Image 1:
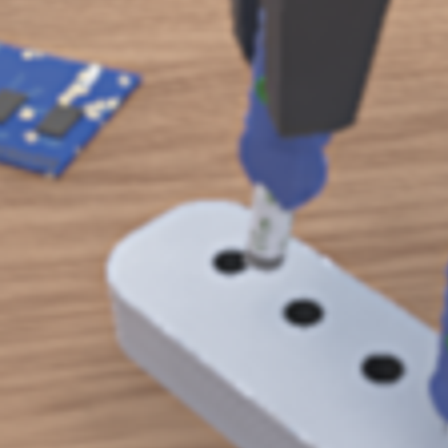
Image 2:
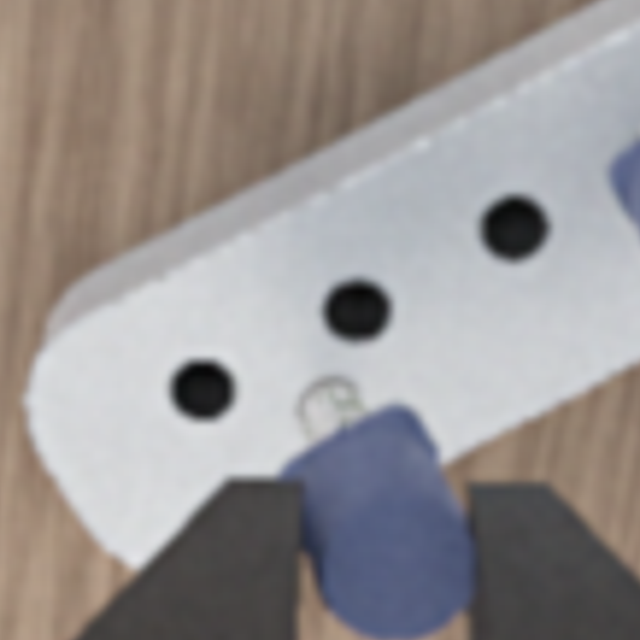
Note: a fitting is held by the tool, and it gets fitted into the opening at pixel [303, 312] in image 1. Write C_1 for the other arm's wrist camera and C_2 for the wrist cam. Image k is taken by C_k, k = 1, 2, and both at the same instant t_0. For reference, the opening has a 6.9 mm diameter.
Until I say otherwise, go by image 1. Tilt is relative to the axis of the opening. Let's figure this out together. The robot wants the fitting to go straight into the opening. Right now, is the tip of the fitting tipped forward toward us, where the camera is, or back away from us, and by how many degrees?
Back away from us, 4.0 degrees.
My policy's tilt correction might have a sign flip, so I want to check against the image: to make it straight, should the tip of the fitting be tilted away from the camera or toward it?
The tip should be tilted toward the camera.
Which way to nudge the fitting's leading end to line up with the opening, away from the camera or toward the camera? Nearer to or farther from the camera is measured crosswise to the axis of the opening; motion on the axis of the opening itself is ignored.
Toward
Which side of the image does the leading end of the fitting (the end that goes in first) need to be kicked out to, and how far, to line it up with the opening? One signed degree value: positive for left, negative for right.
-8.2°
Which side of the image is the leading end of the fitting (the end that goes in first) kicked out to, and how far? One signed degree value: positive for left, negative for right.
8.2°
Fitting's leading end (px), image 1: (264, 259)
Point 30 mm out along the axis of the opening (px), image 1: (305, 159)
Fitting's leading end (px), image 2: (330, 407)
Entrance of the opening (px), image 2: (357, 311)
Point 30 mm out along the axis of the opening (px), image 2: (363, 435)
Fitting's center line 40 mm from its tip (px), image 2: (389, 548)
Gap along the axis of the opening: 10.4 mm
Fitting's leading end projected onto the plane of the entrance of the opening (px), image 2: (330, 366)
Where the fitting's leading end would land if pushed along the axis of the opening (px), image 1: (265, 308)
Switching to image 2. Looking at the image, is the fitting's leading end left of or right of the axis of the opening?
Left
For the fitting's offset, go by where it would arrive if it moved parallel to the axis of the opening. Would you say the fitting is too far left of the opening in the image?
Yes
